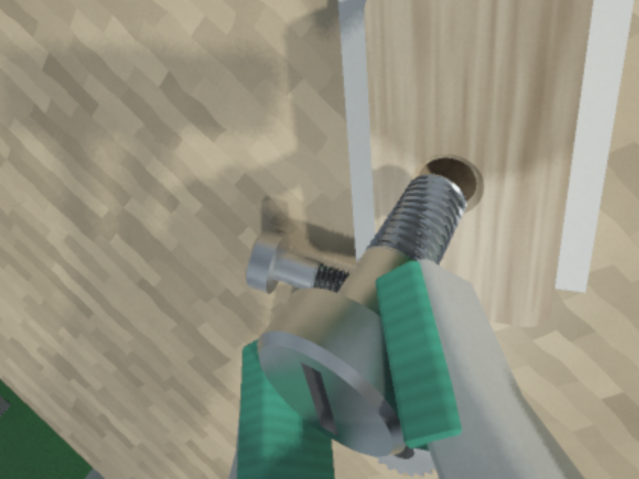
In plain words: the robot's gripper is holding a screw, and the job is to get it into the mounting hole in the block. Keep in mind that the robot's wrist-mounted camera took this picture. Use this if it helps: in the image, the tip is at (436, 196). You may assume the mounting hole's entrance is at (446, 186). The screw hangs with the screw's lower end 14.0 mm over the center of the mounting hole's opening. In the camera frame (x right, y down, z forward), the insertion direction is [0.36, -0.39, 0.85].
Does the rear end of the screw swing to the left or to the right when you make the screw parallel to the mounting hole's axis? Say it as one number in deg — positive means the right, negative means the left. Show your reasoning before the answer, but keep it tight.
Tip at (436, 196)
50 mm back along its center line: (349, 350)
If it were straight, that would be at (414, 336)
The difference has a component of 66.1 px to the left
At about 5.73 px/mm, that's 66.1 / 5.73 = 11.5 mm
Its rear end leans asin(11.5 / 50) = 13° that way, so its tip points to the right
Answer: 13

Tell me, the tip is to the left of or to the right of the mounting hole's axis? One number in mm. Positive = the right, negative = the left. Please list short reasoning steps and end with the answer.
Tip at (436, 196), mounting hole at (446, 186)
Gap along the axis ≈ 14.0 mm
Pushed straight in, it lands at (440, 174)
Its miss has a component of 7.5 px to the left
Scale that way ≈ 3.61 px/mm
Offset = 7.5 / 3.61 = 2.1 mm
Answer: -2.1

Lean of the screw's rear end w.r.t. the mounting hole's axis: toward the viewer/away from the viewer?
away

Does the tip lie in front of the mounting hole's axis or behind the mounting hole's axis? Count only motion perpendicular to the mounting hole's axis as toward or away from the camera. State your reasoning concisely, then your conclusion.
Tip at (436, 196), mounting hole at (446, 186)
Gap along the axis ≈ 14.0 mm
Pushed straight in, it lands at (440, 174)
Its miss has a component of 10.8 px toward the viewer
Scale that way ≈ 3.04 px/mm
Offset = 10.8 / 3.04 = 3.6 mm
Answer: in front

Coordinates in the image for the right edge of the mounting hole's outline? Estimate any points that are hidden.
(476, 190)

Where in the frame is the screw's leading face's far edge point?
(435, 216)

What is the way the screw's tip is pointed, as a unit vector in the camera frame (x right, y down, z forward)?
[0.56, -0.53, 0.64]
